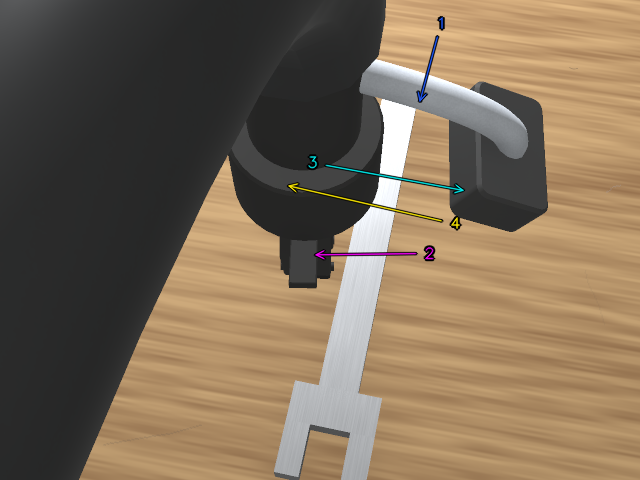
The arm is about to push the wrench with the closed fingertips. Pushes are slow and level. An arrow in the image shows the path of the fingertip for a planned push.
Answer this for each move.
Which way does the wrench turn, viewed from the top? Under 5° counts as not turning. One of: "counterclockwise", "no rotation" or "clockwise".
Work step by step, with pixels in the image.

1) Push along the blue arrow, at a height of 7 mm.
Center of mass: (362, 279)
Path: (437, 36) to (420, 100)
Looking along the push, its line passes 5 mm left of the center of mass.
The fingertip meets that side 42° from head-on, so it slides along it, and the force ends up near the center of mass.
Answer: no rotation
